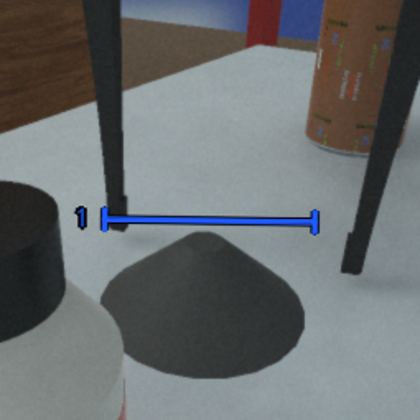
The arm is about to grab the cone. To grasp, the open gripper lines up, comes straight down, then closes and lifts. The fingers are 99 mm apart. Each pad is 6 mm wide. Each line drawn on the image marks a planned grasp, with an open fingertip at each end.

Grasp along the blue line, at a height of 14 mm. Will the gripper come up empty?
Yes
